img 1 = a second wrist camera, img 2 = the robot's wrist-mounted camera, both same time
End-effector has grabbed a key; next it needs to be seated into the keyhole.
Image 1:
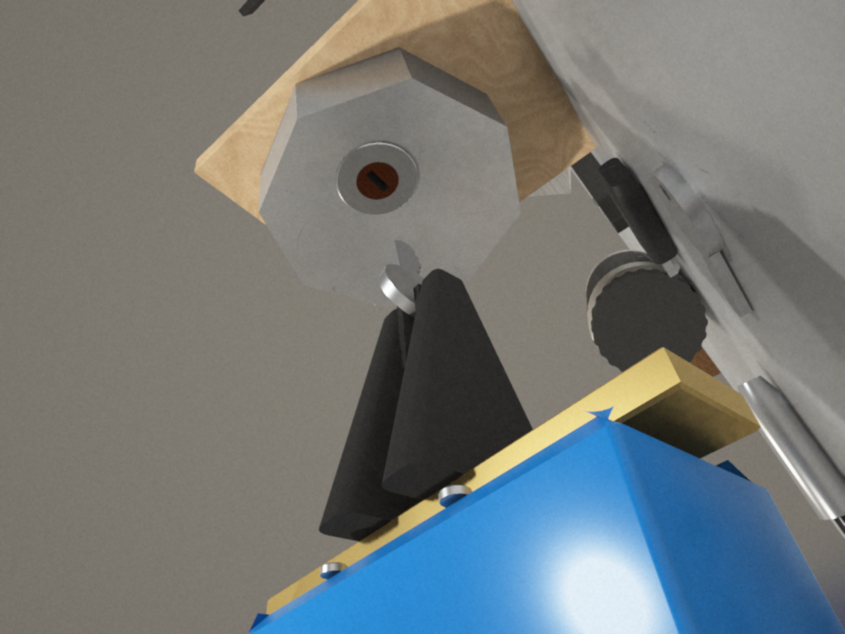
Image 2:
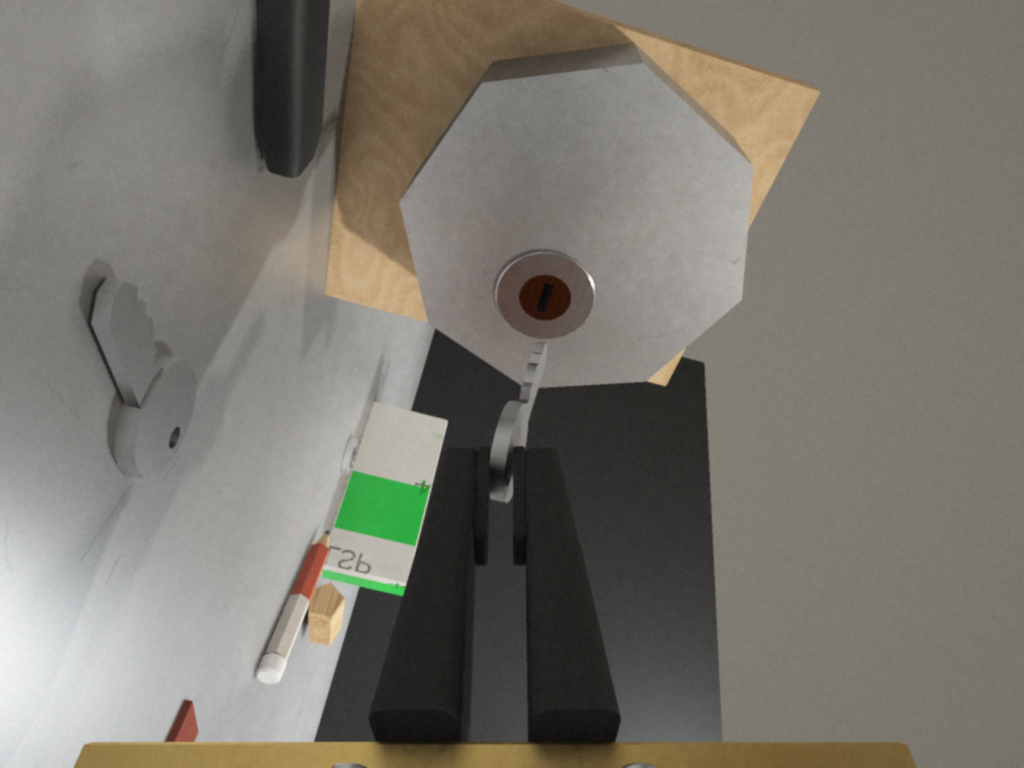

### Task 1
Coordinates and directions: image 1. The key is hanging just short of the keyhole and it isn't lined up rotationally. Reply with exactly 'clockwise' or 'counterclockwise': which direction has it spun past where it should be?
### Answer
counterclockwise

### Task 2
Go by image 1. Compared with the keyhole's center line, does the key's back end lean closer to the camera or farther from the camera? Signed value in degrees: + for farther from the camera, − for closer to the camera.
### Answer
-15.6

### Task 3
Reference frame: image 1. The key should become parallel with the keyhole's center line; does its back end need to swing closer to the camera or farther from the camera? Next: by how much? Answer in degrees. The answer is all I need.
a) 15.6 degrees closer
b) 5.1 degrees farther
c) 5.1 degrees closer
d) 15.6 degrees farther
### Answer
d

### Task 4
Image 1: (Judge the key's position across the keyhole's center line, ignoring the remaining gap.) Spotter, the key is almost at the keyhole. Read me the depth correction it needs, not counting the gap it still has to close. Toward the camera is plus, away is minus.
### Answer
+4 mm

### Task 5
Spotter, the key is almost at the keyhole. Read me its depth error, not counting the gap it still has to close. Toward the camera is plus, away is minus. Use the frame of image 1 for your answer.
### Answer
-4 mm

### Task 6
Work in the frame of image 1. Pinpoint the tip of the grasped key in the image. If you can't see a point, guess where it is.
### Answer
[403, 245]

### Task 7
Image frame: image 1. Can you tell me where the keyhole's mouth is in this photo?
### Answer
[377, 181]

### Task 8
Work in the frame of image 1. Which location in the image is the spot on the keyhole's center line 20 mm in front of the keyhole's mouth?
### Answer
[385, 215]

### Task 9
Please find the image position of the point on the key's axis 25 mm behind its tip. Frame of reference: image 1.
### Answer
[412, 282]

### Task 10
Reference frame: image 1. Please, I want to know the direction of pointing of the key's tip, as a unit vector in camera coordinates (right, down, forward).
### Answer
[-0.13, -0.51, 0.85]

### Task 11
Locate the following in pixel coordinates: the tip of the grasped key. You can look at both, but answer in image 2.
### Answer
[542, 345]

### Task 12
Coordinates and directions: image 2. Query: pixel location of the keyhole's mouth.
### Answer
[545, 298]

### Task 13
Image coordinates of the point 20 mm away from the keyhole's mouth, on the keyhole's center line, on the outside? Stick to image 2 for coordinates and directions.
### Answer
[542, 336]

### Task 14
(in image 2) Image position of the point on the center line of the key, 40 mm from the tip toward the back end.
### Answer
[498, 485]

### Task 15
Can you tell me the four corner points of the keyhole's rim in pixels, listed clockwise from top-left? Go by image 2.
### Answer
[544, 282], [554, 285], [545, 313], [535, 310]

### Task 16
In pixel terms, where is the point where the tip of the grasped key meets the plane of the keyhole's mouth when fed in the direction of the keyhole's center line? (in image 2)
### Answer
[547, 282]

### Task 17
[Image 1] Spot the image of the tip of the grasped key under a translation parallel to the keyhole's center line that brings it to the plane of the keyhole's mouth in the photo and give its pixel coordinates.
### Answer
[388, 188]

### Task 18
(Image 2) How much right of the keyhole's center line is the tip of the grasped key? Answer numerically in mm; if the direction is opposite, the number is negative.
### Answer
0

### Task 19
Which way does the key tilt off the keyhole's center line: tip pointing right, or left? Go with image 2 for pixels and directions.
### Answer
Right

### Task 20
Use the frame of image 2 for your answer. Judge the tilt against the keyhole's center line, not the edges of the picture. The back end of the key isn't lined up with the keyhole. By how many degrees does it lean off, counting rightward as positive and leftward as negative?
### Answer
-10.0°

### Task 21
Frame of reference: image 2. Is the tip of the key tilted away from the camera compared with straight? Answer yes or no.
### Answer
no
